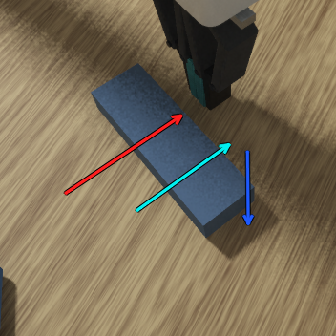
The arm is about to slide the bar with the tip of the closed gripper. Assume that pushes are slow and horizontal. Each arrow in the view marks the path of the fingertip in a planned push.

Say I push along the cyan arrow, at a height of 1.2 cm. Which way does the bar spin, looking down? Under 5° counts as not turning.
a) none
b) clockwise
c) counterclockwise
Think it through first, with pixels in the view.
The push goes from [137, 210] to [228, 144].
In the view, it goes mostly right.
The center of mass is at [169, 144].
The push's line passes below the center of mass.
Pushing right, below the center of mass, turns it counterclockwise.
Answer: c
